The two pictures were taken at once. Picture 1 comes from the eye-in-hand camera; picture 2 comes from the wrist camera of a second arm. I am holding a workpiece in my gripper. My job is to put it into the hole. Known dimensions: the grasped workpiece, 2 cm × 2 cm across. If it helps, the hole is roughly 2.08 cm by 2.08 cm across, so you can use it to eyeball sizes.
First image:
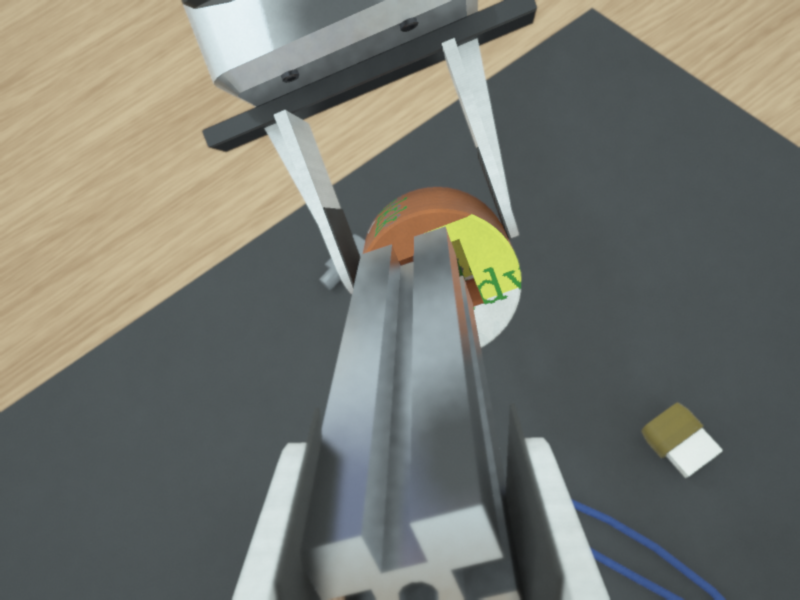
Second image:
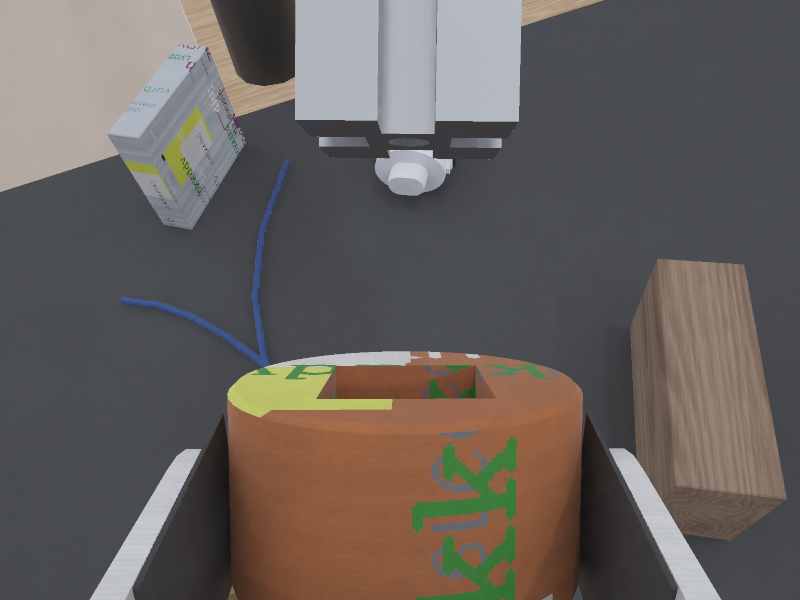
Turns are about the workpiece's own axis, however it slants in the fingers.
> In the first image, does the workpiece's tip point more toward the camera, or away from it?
away
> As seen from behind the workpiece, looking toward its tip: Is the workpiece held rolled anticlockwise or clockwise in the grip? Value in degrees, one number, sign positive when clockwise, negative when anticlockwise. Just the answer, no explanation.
-18.4
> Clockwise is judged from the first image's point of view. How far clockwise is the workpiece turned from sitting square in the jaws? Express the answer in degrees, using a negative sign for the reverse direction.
-18.4
